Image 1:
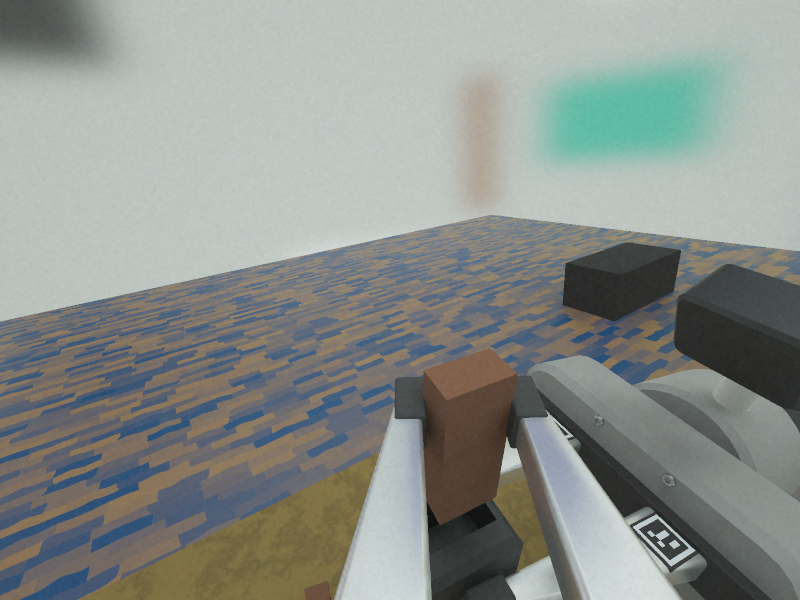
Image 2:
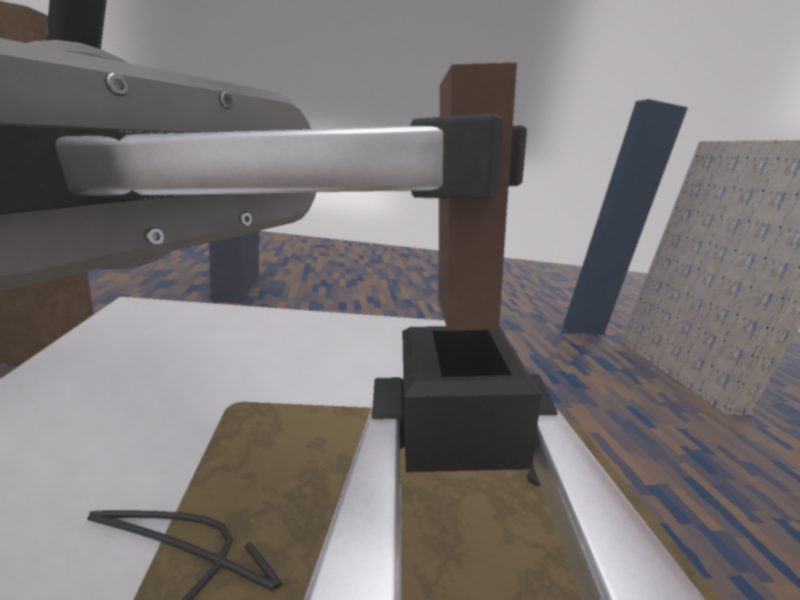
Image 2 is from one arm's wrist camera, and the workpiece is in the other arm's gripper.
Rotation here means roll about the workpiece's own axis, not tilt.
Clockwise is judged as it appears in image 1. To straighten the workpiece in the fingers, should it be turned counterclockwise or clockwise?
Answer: clockwise
